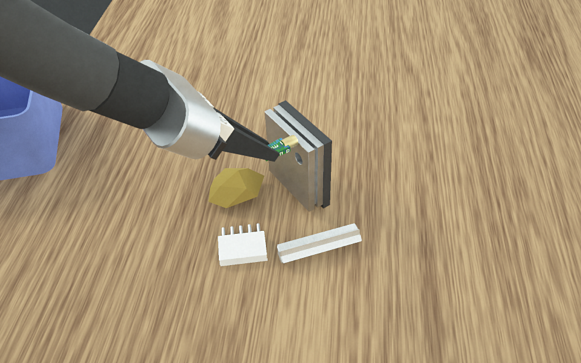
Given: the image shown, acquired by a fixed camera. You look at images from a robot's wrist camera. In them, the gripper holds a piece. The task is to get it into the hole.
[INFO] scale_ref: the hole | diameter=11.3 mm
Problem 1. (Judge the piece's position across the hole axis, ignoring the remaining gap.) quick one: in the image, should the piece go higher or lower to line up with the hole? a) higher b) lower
b

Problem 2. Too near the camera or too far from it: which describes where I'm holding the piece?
Too near the camera.

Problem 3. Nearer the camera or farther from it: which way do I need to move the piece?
Farther from it.
